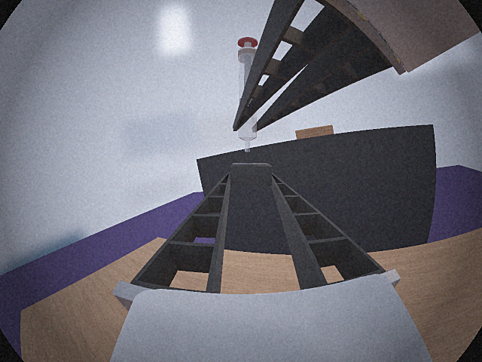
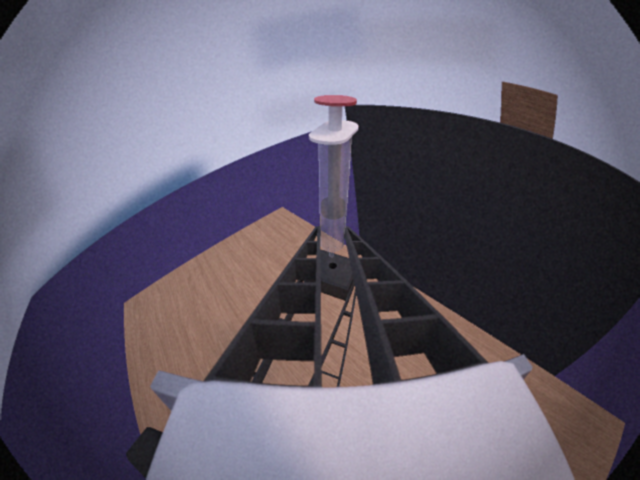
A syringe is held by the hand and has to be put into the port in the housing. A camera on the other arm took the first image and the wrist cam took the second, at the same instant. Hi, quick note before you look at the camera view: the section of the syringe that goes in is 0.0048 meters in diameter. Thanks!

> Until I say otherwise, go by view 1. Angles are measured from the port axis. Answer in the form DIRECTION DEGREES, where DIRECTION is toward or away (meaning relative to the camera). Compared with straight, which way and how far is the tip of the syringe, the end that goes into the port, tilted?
away 3
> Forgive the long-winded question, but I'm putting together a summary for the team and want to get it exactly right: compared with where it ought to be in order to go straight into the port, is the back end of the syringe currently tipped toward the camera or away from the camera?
Toward
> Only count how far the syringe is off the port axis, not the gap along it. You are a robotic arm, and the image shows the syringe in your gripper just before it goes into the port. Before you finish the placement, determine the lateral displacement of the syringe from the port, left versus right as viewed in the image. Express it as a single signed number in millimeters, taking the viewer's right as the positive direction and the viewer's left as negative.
-1.7 mm
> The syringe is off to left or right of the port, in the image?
Left
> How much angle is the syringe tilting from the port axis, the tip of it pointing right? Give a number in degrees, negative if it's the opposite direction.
-1
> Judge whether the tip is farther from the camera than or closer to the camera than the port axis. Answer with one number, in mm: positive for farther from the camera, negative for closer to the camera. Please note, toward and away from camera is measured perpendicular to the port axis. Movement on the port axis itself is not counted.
0.6
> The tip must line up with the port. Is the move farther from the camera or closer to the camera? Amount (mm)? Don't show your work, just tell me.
0.6 mm closer
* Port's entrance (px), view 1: (249, 163)
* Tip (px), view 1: (247, 151)
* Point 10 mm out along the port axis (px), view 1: (249, 151)
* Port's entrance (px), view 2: (332, 265)
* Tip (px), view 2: (331, 255)
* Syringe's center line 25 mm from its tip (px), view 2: (332, 229)
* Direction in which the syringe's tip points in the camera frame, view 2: [0.02, 0.70, 0.72]
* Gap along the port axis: 9.8 mm
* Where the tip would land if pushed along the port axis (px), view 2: (331, 264)
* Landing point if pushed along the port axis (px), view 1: (247, 163)
